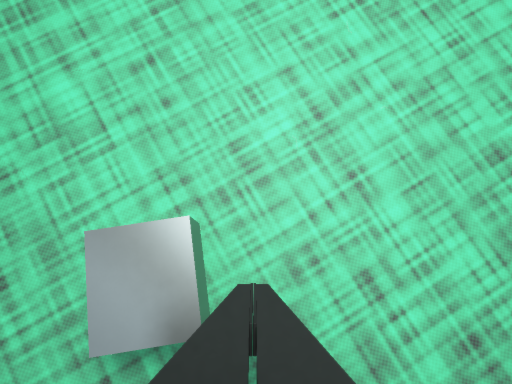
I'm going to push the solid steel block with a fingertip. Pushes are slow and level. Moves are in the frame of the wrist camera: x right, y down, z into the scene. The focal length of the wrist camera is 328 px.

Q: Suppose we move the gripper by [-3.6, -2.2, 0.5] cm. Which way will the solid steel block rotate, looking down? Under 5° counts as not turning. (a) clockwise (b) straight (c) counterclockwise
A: c
